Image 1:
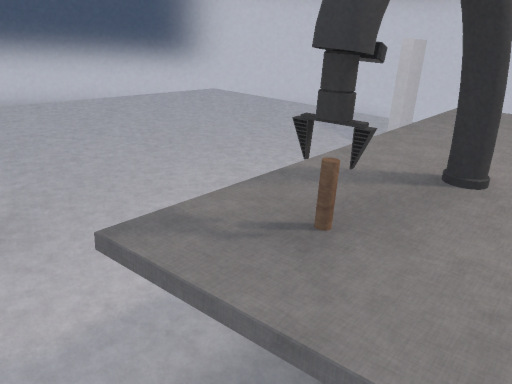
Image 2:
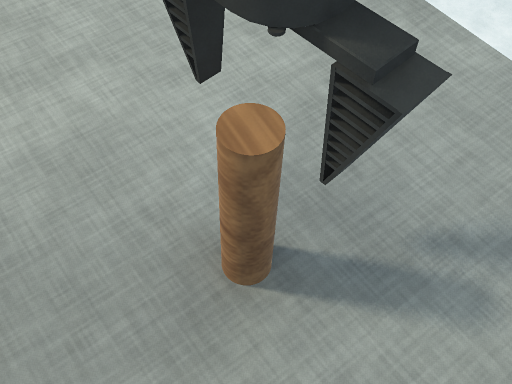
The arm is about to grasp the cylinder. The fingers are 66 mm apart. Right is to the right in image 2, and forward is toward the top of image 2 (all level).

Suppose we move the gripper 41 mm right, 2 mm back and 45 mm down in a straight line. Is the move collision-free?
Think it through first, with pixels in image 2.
Path of the gripper's tip: [266, 122] to [354, 195]
Height above the table: 102 mm to 57 mm
Nothing is in the way.
Answer: Yes.
